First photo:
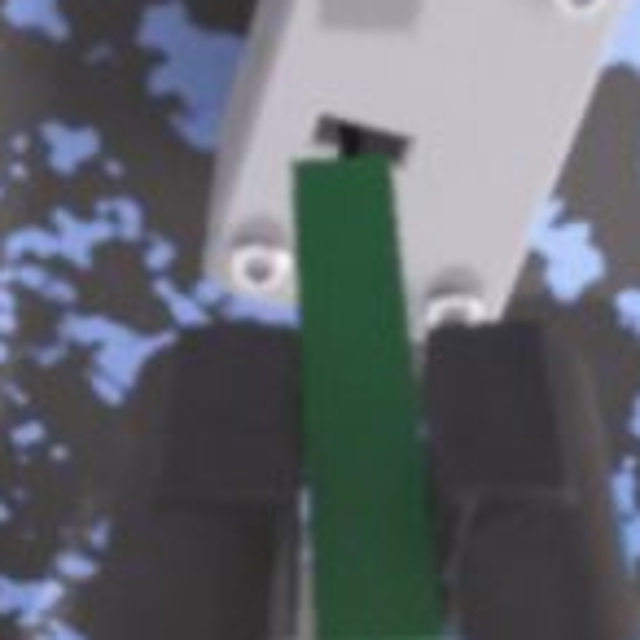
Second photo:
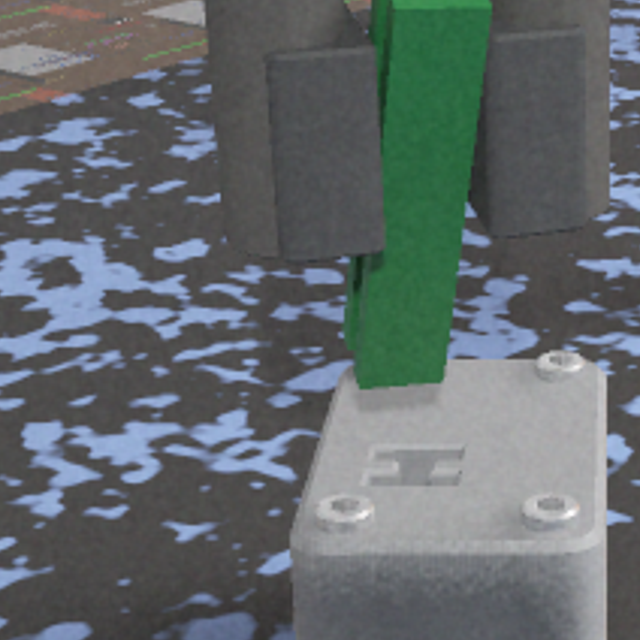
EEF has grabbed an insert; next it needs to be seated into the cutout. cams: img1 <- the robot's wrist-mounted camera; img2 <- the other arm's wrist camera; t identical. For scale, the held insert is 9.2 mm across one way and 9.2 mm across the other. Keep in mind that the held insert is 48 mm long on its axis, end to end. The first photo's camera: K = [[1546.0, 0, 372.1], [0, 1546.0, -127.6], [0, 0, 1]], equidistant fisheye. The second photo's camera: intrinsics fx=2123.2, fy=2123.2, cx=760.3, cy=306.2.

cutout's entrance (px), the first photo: (351, 166)
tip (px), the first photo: (340, 190)
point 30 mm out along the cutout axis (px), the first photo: (357, 333)
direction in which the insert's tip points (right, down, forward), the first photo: [-0.07, -0.61, 0.79]
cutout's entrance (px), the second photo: (414, 464)
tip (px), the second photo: (392, 357)
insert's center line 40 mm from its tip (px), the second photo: (425, 51)
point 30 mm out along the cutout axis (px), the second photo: (404, 204)
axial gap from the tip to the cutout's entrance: 11.4 mm
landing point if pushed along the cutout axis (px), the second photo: (396, 452)
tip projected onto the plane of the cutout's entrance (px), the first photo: (339, 135)

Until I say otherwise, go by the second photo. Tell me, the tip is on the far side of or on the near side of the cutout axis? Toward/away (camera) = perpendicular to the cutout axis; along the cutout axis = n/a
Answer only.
far side

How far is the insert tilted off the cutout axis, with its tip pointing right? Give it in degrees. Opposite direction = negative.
-6

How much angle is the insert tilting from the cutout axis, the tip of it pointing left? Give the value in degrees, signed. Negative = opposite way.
6

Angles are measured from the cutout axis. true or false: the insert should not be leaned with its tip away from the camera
true

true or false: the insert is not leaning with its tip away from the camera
false

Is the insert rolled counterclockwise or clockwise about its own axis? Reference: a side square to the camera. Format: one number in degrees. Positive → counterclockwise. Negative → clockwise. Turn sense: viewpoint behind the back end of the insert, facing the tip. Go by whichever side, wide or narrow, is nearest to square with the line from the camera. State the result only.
16

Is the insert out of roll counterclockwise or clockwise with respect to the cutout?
counterclockwise

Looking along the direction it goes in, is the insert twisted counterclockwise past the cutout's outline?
Yes.
